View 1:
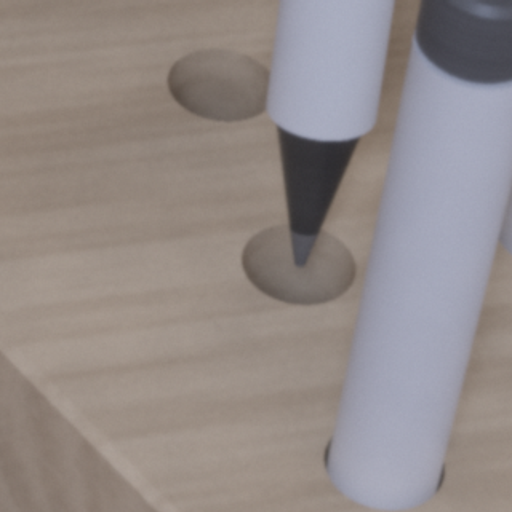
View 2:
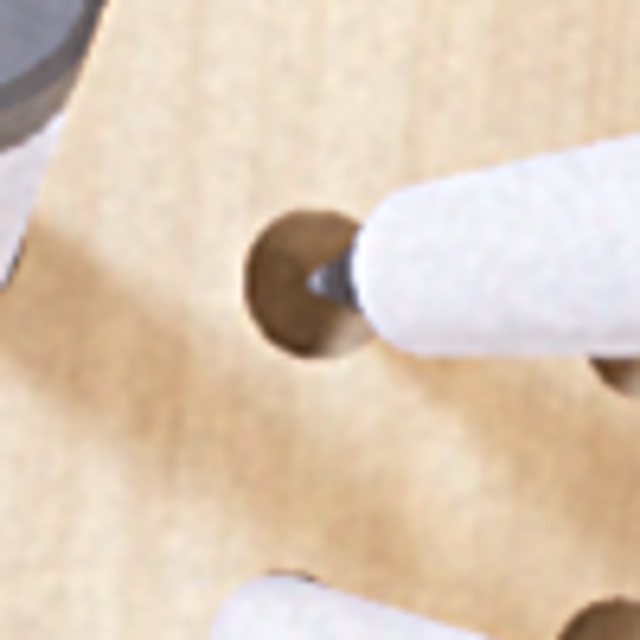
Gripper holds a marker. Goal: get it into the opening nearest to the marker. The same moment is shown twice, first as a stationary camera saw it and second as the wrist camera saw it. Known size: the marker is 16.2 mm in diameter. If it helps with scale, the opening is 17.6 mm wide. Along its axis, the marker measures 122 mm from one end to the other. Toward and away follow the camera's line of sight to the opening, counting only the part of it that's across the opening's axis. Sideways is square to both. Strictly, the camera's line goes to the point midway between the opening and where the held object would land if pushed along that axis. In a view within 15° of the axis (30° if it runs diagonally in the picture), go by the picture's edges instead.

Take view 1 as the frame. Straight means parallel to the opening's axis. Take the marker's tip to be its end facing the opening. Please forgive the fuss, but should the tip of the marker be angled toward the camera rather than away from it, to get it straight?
No
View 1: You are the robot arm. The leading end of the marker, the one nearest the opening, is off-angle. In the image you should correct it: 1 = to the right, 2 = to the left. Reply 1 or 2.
2
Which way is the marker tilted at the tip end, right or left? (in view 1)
Right
